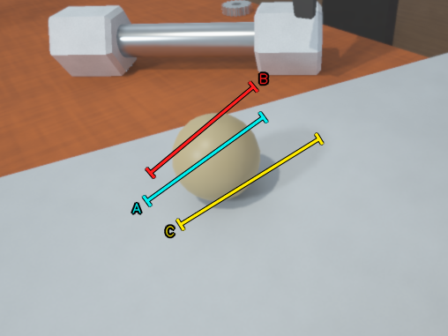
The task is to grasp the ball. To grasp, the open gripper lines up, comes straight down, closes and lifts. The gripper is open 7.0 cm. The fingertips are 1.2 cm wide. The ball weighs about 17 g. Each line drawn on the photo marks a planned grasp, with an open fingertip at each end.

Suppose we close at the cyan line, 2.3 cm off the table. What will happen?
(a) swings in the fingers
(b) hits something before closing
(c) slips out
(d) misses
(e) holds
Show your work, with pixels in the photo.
Open fingertips: (147, 201) and (263, 117)
Way in: clear.
The fingers overlap it by 1.5 cm from their tips.
Width at the pads: 3.6 cm
Once gripped, the pads press on it about 10° from head-on.
Weight: about 17 g
Center of mass: (216, 156), 0.1 cm horizontally from the middle of where it's gripped
The pads can hold that.
Answer: e
